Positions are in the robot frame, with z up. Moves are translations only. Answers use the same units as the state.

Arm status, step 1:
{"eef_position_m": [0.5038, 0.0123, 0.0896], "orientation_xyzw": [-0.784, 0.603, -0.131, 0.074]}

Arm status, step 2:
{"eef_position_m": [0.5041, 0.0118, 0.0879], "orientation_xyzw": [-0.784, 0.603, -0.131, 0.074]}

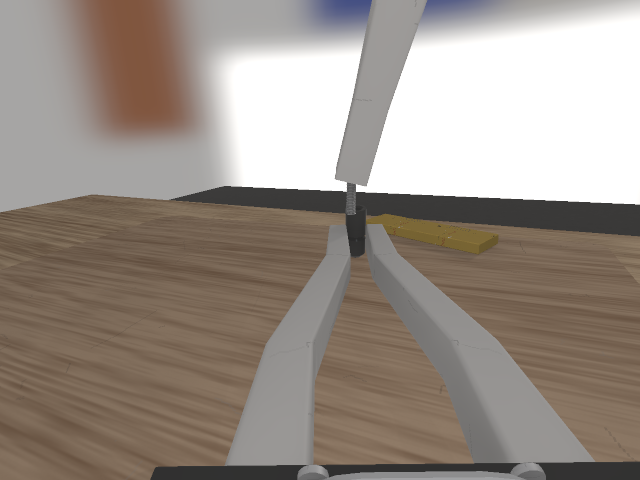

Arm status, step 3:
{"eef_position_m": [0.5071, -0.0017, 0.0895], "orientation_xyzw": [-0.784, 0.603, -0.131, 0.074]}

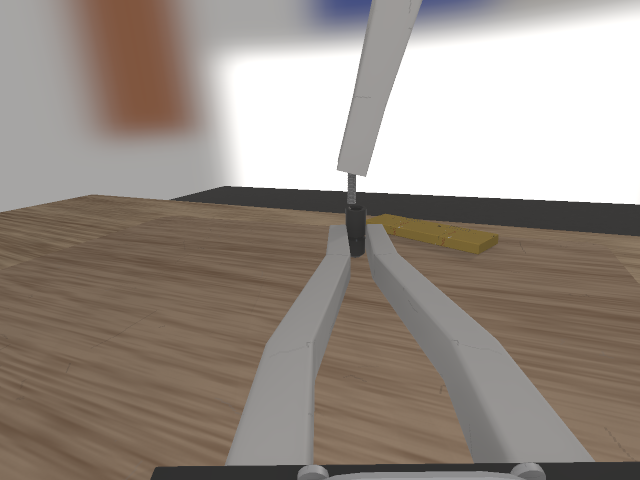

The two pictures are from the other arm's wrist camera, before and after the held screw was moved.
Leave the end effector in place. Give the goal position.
[0.5071, -0.0017, 0.0895]
